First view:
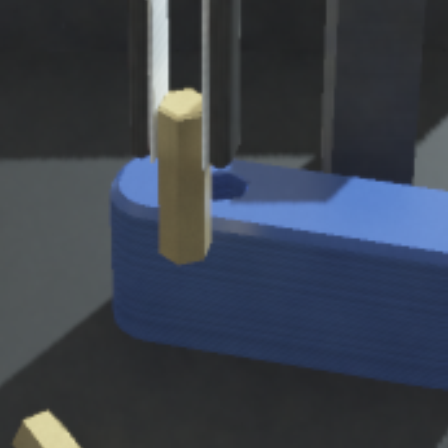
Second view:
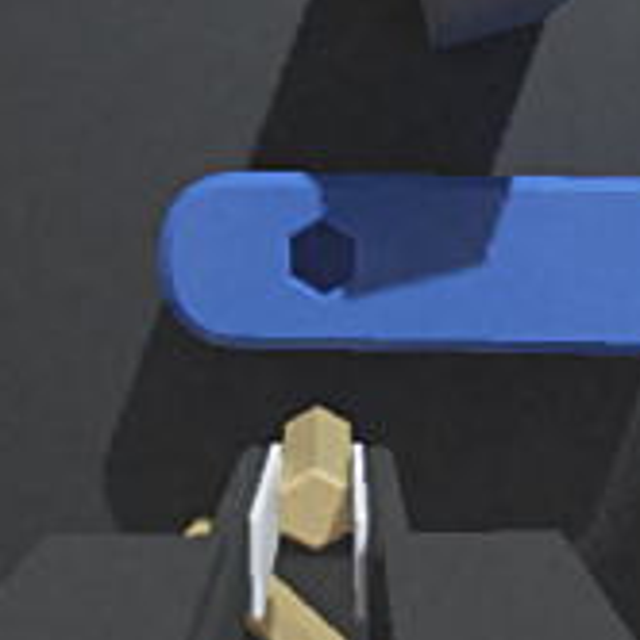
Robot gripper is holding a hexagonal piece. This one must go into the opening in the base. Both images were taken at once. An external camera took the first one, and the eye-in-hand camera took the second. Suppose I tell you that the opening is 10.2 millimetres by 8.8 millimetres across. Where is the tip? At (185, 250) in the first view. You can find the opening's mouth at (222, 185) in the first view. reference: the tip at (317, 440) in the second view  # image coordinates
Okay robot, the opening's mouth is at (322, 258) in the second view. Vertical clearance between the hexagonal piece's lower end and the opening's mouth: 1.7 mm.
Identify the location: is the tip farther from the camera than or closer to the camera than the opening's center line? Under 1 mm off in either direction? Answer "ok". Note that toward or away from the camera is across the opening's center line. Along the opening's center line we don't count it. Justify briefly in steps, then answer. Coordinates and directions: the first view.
Tip at (185, 250), opening at (222, 185)
Gap along the axis ≈ 1.7 mm
Pushed straight in, it lands at (185, 258)
Its miss has a component of 72.6 px closer to the camera
Scale that way ≈ 3.15 px/mm
Offset = 72.6 / 3.15 = 23.0 mm
=> closer
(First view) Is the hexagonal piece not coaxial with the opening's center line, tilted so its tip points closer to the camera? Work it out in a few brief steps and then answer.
If it were straight, the hexagonal piece would be seen about 53° from end-on
It's seen about 50° from end-on
Its back end leans 53 - 50 = 3° closer to the camera, so its tip points farther from the camera
=> no
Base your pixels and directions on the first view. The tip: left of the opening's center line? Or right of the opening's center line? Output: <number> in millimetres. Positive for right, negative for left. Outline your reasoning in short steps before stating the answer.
Tip at (185, 250), opening at (222, 185)
Gap along the axis ≈ 1.7 mm
Pushed straight in, it lands at (185, 258)
Its miss has a component of 37.3 px left
Scale that way ≈ 5.33 px/mm
Offset = 37.3 / 5.33 = 7.0 mm
=> -7.0
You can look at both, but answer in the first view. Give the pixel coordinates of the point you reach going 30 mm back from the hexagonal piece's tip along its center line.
(184, 117)
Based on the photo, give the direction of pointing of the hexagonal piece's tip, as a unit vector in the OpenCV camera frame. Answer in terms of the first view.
[-0.06, 0.86, 0.51]
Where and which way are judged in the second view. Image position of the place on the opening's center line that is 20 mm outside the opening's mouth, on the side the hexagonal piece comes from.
(320, 264)
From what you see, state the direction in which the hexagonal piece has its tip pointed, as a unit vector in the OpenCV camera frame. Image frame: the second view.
[0.00, -0.29, 0.96]
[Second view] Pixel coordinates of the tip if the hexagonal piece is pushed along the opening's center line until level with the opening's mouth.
(318, 438)
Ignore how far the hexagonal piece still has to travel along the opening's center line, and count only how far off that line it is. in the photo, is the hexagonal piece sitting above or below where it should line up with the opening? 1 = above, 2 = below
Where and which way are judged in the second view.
2
